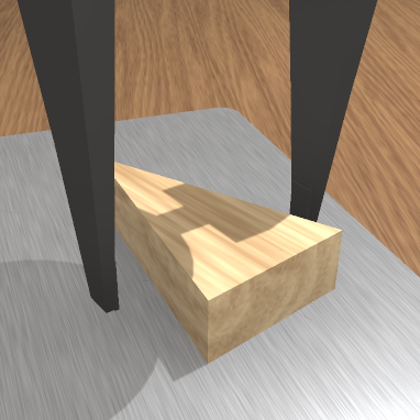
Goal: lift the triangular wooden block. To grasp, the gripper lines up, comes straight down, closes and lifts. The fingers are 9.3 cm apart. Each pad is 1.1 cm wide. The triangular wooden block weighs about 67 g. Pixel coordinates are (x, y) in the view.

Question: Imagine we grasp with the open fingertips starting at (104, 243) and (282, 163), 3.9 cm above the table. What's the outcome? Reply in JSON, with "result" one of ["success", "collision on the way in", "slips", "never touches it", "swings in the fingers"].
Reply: {"result": "never touches it"}
